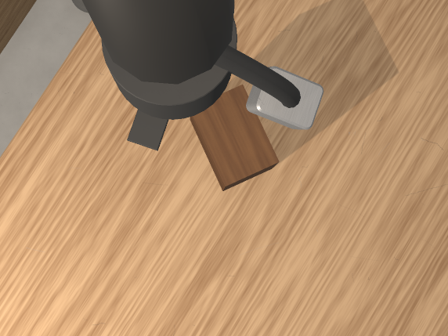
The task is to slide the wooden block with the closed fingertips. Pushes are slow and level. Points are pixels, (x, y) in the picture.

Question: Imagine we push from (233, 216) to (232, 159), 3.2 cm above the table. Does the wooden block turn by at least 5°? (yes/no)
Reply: no
